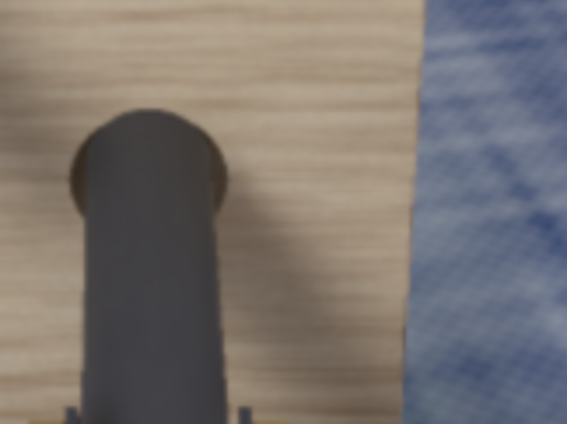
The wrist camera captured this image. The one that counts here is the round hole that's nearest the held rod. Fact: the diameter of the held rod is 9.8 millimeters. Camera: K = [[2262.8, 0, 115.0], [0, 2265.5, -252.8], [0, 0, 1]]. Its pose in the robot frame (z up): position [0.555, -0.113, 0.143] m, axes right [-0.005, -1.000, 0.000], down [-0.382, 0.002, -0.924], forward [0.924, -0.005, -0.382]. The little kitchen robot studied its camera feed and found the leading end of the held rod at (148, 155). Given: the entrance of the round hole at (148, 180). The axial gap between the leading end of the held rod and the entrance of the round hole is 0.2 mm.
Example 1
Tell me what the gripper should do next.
Shift the held rod 2.4 mm further from the camera. Then push it straight in.
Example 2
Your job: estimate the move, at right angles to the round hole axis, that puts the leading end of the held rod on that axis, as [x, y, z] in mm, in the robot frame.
[0.0, 0.0, -2.4]
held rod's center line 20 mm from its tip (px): (152, 310)
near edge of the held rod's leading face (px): (146, 112)
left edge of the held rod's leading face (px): (97, 157)
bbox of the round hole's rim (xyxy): [69, 112, 227, 246]
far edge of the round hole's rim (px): (151, 247)
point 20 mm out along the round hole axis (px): (154, 338)
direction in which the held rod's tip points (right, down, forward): [0.00, -0.38, 0.93]
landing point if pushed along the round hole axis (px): (148, 154)
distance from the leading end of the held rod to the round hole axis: 2.4 mm
